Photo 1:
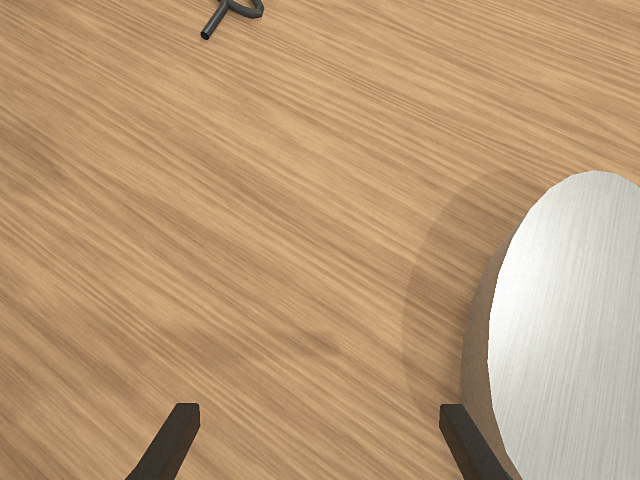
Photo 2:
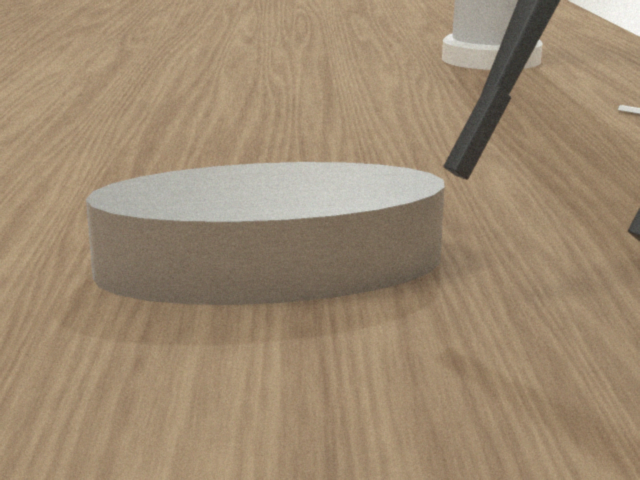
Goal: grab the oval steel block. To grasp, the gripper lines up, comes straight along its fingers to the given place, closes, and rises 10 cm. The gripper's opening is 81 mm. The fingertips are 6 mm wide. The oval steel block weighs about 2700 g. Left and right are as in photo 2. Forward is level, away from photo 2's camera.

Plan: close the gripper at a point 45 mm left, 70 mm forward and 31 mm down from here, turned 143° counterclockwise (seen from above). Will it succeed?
No.
